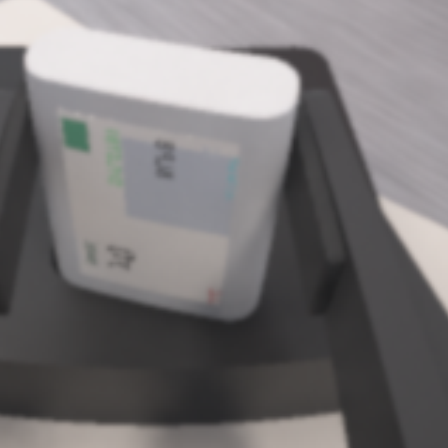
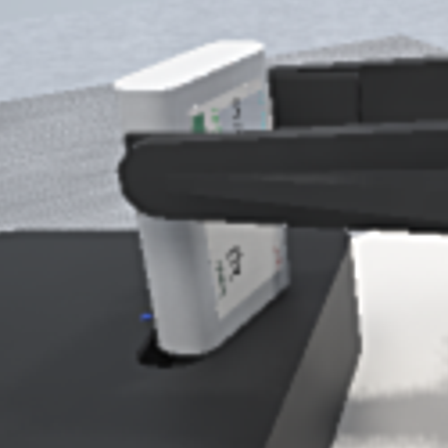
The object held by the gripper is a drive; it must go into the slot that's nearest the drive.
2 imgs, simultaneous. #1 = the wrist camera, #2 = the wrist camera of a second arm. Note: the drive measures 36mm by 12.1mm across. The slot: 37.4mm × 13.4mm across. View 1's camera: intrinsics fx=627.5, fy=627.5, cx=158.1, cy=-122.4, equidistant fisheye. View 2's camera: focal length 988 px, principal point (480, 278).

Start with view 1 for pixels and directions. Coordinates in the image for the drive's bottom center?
(158, 278)
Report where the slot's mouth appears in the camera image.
(154, 253)
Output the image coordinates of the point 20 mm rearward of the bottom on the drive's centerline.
(158, 212)
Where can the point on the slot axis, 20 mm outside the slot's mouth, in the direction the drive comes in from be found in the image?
(153, 186)
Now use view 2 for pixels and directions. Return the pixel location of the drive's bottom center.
(228, 310)
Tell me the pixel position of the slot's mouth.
(196, 317)
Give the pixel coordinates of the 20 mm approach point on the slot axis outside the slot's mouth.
(180, 225)
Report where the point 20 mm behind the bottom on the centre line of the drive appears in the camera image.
(215, 217)
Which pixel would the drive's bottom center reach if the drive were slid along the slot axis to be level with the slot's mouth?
(229, 315)
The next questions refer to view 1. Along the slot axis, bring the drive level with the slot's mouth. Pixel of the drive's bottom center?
(158, 281)
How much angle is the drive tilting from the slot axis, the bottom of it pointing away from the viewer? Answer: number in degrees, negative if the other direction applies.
+1
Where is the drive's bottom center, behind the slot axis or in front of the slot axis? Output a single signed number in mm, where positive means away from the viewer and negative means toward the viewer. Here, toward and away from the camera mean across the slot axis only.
-6.4
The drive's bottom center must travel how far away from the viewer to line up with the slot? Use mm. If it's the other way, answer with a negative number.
+6.4
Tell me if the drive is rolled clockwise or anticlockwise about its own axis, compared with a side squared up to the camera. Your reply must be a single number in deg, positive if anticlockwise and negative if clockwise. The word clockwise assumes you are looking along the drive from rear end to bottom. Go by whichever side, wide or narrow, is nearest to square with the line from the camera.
-16
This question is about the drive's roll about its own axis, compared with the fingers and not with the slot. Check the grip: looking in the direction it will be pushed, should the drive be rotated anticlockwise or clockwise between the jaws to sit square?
It should be rotated anticlockwise between the jaws.
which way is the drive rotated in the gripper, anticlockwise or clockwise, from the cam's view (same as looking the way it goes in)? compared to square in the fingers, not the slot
clockwise
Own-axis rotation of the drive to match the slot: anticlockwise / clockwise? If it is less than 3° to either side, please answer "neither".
anticlockwise
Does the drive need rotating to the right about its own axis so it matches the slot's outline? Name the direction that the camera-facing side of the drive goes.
yes
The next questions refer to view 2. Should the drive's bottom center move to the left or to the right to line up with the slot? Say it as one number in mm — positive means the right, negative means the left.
-6.3
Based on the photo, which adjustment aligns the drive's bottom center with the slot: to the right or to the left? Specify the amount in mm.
6.3 mm left
